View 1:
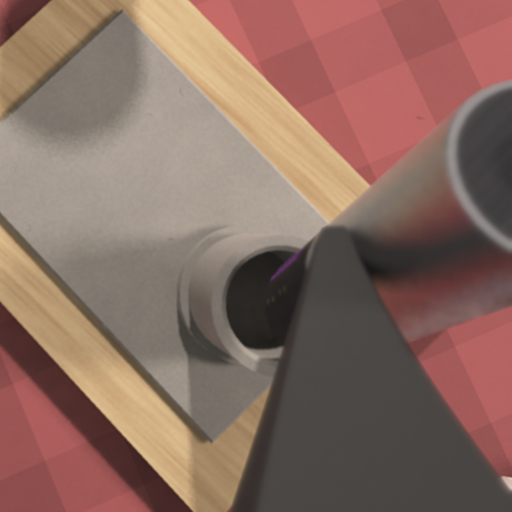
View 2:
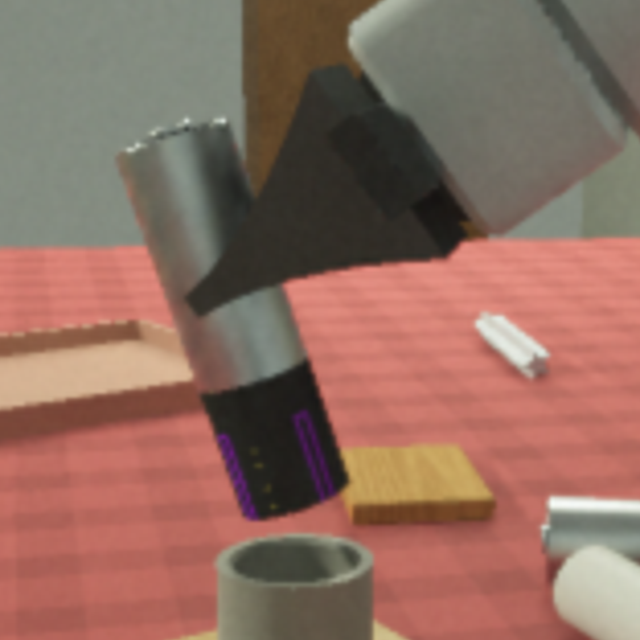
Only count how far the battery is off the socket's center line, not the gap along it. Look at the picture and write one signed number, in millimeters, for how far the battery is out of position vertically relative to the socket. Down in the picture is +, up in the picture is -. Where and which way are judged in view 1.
-1.5 mm

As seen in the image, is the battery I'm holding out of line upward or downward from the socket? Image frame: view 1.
upward

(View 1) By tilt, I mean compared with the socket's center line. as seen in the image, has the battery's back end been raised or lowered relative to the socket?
it's been raised.

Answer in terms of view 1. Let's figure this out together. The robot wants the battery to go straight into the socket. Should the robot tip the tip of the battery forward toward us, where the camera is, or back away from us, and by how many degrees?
Forward toward us, 7.0 degrees.

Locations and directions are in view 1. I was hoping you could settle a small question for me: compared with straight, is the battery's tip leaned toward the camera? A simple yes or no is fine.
No

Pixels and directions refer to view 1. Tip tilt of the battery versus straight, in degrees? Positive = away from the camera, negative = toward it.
+7.0°

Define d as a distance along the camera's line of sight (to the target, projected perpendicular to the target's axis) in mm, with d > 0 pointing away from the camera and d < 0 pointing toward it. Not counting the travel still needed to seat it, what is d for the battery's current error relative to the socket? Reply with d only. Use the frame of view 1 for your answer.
3.4
